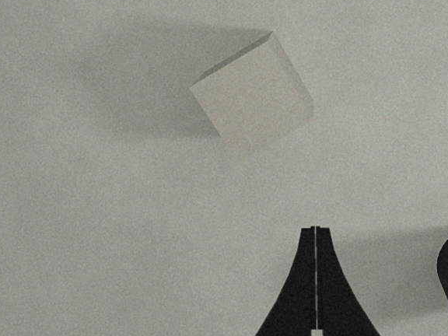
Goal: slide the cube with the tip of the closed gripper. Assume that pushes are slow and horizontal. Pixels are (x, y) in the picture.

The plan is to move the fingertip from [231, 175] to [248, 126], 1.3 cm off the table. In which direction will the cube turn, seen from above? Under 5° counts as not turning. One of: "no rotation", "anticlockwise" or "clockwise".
no rotation
